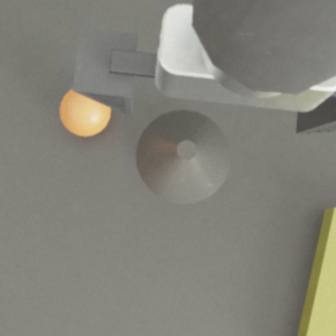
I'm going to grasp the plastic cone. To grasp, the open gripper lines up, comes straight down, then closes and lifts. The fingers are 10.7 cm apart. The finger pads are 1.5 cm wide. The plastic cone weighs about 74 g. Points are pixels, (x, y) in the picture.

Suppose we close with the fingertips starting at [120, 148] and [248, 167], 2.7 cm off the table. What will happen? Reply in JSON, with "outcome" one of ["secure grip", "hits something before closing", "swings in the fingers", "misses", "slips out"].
{"outcome": "slips out"}
